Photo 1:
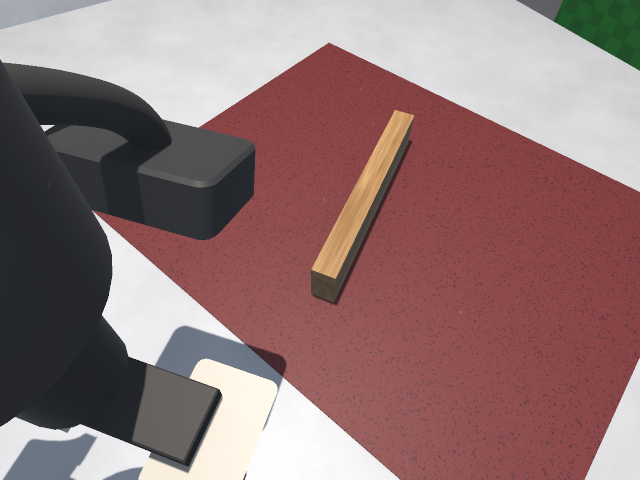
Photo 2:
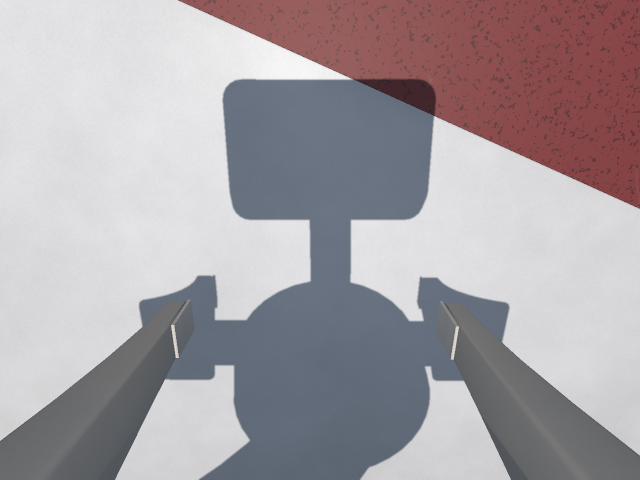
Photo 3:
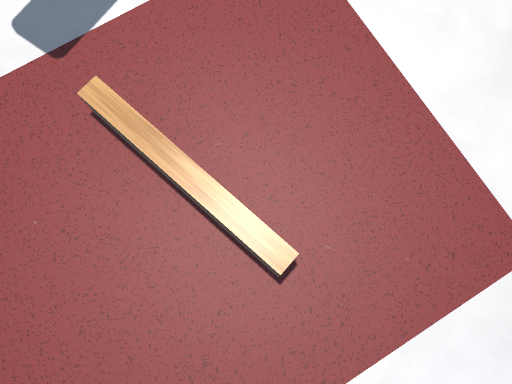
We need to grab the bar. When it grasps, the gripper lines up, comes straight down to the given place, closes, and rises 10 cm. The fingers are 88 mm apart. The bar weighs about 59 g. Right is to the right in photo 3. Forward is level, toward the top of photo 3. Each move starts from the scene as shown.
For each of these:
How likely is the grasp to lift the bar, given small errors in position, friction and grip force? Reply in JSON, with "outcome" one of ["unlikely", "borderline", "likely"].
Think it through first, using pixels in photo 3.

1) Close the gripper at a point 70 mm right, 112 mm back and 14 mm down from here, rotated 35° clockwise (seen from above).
Open fingertips: [27, 102] and [150, 67]
Their height above the table: 18 mm
Way in: clear.
The fingers overlap it by 14 mm from their tips.
They only catch its edge, so the first finger pushes it aside.
Answer: {"outcome": "unlikely"}

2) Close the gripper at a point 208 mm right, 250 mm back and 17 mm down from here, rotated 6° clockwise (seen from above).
Open fingertips: [243, 341] and [336, 237]
Their height above the table: 16 mm
Way in: clear.
Between the pads: nothing. They close 4 mm to the side of it.
Answer: {"outcome": "unlikely"}
